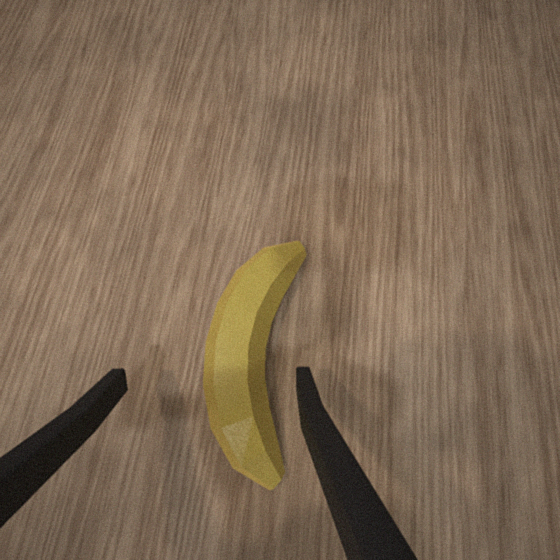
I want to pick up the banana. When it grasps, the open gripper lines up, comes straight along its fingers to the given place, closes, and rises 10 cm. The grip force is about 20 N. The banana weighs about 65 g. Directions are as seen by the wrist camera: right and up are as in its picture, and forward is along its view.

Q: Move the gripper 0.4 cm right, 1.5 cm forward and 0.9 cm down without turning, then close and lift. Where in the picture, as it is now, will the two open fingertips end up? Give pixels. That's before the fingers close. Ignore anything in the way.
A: (150, 388) and (302, 387)

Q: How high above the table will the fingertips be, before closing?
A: 1.4 cm

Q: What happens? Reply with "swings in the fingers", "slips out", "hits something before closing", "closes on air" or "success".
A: success

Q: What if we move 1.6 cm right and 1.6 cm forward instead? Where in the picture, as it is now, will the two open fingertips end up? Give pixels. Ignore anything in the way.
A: (174, 369) and (325, 368)

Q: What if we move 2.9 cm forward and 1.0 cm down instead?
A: (153, 381) and (293, 379)

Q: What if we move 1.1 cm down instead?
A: (126, 404) and (295, 402)

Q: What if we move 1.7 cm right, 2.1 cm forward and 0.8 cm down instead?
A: (179, 383) and (326, 381)

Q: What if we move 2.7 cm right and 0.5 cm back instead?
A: (182, 384) and (357, 382)
